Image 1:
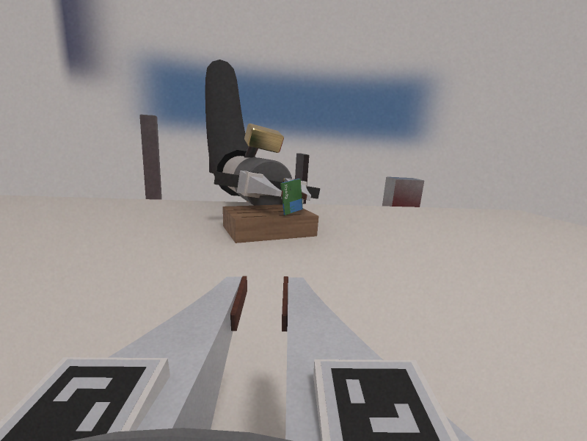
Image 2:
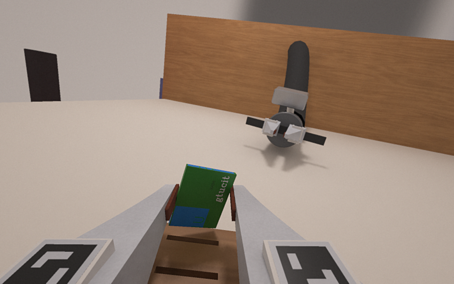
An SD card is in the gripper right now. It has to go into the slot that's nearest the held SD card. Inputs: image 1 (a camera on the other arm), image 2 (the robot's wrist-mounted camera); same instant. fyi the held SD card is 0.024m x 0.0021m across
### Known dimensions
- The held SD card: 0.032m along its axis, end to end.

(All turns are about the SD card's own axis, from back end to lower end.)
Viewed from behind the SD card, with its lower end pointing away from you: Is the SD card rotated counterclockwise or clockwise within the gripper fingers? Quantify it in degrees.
counterclockwise, 17°
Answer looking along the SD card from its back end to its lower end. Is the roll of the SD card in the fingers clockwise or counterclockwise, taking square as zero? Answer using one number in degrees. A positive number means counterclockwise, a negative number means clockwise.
17
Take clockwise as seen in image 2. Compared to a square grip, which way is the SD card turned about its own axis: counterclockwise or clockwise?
counterclockwise
